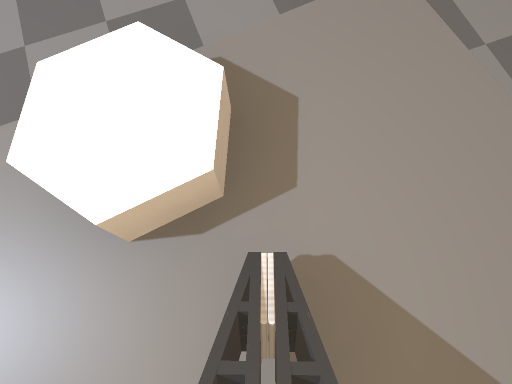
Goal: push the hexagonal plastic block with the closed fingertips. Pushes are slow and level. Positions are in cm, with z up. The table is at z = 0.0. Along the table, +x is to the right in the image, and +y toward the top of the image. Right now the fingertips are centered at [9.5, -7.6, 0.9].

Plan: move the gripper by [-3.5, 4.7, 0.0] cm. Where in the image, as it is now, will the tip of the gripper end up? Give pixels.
[175, 145]

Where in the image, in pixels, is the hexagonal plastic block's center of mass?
[133, 131]

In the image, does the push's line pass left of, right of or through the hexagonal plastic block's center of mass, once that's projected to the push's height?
Right of it

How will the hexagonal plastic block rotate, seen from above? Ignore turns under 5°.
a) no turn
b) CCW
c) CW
b
